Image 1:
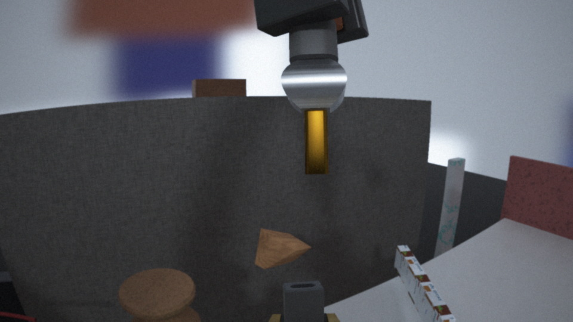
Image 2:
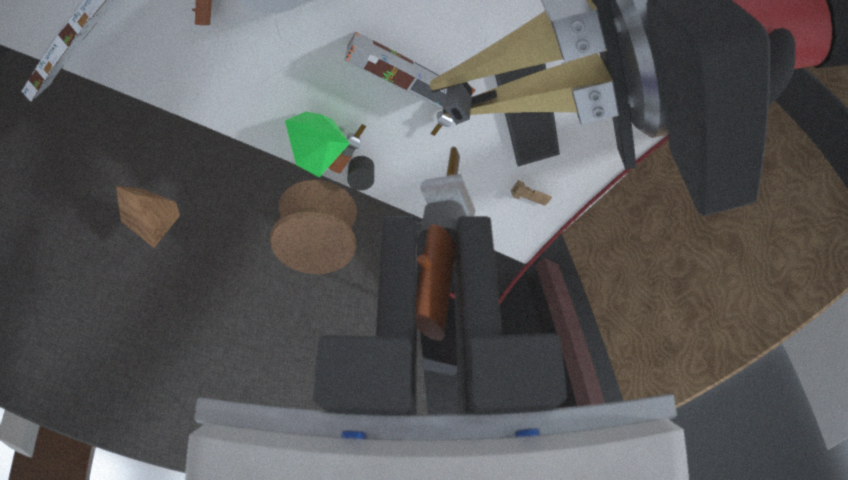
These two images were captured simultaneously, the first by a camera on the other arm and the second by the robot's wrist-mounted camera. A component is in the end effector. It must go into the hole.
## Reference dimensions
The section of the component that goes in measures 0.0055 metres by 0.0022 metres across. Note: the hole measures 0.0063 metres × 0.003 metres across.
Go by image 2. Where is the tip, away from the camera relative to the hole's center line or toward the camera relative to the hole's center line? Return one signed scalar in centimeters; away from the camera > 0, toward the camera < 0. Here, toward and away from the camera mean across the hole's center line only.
-0.5
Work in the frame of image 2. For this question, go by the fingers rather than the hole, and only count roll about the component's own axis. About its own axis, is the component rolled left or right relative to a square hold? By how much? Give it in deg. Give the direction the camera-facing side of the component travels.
21° left
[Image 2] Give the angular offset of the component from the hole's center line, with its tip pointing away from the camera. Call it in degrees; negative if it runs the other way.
+1
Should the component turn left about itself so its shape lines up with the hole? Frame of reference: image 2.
Yes
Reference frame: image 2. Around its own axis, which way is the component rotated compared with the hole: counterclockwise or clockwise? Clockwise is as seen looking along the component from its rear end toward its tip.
Clockwise
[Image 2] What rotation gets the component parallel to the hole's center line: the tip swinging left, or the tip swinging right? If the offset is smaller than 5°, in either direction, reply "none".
none
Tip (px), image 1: (316, 174)
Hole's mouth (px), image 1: (302, 285)
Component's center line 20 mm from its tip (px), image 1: (315, 90)
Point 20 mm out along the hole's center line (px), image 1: (300, 207)
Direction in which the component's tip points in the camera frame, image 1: [0.01, 1.00, -0.07]
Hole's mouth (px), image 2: (456, 114)
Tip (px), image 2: (455, 152)
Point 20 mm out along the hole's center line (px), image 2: (452, 147)
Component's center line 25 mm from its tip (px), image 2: (447, 208)
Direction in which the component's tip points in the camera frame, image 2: [0.15, -0.80, 0.58]
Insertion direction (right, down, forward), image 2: [0.13, -0.81, 0.57]
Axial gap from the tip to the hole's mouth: 2.8 cm
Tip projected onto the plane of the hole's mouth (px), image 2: (460, 104)
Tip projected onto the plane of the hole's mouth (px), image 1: (319, 289)
